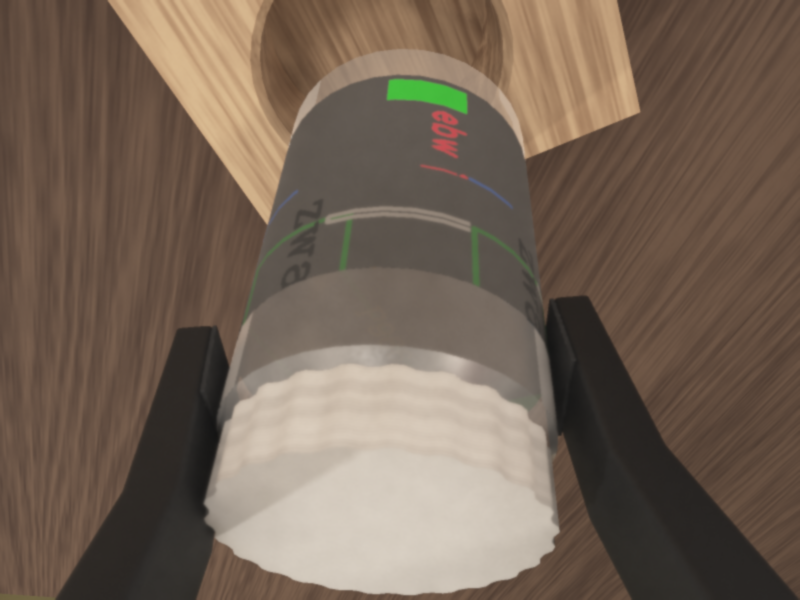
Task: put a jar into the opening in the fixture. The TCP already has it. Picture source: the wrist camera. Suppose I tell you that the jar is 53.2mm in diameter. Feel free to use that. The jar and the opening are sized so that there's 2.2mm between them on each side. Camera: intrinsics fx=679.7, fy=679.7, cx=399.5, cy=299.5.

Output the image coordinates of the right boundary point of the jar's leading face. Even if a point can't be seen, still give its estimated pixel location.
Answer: (513, 143)
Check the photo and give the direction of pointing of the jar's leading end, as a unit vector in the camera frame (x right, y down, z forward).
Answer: [0.05, -0.75, 0.66]
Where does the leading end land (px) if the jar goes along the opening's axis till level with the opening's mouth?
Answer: (403, 124)
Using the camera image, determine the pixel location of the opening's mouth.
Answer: (383, 71)
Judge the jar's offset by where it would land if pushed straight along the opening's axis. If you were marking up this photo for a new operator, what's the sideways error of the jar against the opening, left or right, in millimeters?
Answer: Right, 2.8 mm
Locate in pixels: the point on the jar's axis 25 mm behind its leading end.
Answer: (402, 223)
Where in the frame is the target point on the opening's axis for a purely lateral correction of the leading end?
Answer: (386, 96)
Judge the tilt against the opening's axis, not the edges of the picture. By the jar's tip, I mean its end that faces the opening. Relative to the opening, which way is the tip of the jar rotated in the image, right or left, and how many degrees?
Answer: Right, 7.7 degrees
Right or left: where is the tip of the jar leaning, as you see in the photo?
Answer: right
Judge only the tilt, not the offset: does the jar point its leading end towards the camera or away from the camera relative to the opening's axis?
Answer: towards
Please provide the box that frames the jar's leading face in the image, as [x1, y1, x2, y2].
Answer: [303, 53, 512, 229]
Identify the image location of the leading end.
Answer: (407, 151)
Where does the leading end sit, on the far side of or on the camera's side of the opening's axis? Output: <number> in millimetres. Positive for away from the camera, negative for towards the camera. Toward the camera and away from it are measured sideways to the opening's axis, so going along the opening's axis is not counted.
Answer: 14.2
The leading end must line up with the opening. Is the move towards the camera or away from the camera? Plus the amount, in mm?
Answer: 14.2 mm towards
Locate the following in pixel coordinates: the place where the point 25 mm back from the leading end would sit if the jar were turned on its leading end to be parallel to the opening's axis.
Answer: (417, 211)
